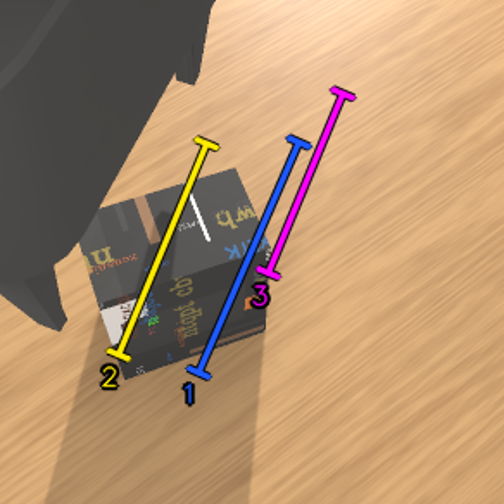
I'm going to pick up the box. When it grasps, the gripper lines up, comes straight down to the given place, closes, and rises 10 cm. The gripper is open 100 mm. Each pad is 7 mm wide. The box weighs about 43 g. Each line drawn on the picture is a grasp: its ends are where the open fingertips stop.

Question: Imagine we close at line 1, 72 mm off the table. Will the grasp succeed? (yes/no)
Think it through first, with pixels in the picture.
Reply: Open fingertips: (198, 372) and (298, 142)
Way in: clear.
The fingers overlap it by 2 mm from their tips.
They meet a corner or a slope.
That's too steep for friction to hold.
Answer: no
